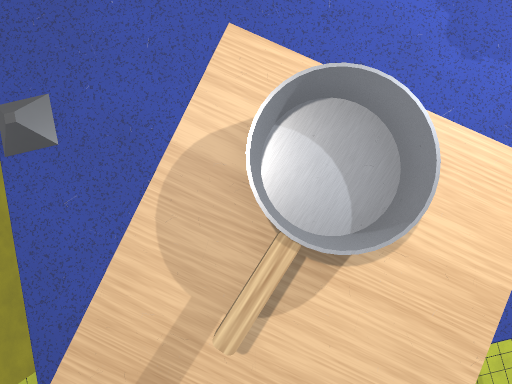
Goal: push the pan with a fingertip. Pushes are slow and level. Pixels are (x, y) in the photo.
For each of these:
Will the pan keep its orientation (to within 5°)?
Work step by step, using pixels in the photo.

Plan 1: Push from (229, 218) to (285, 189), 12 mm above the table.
Center of mass: (330, 168)
Looking along the push, its line passes 3 mm left of the center of mass.
That leaves almost no lever to turn it.
Answer: Yes.
